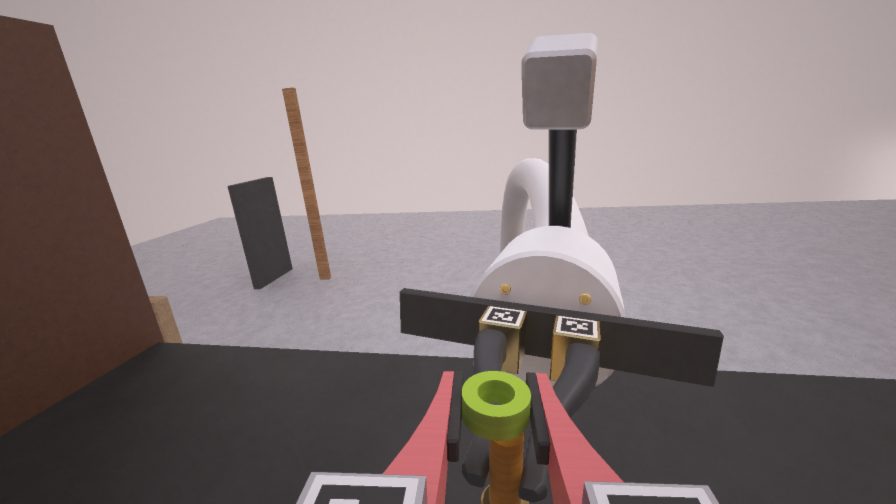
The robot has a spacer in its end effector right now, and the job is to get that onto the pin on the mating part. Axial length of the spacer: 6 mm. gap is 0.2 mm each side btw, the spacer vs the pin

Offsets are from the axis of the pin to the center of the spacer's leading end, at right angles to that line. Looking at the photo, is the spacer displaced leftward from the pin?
Yes

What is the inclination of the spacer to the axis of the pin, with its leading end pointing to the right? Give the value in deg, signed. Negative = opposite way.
-1

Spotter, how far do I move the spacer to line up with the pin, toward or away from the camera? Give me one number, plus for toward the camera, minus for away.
-1 mm

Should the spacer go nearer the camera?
No

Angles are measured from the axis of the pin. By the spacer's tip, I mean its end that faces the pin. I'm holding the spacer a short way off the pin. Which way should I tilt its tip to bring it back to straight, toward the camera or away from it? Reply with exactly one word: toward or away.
away

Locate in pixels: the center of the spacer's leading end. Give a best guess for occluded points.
(495,415)

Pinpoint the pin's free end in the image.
(506,430)

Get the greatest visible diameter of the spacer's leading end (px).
68

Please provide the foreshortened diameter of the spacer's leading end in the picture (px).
48

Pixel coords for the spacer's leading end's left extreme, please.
(461,412)

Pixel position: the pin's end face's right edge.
(521,431)

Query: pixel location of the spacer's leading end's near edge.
(494,441)

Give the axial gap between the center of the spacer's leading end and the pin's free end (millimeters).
5

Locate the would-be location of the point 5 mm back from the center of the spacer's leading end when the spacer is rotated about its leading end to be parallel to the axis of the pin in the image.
(495,397)

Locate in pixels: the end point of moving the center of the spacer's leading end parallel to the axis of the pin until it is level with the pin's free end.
(495,432)

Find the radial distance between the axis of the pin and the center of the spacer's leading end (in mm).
3
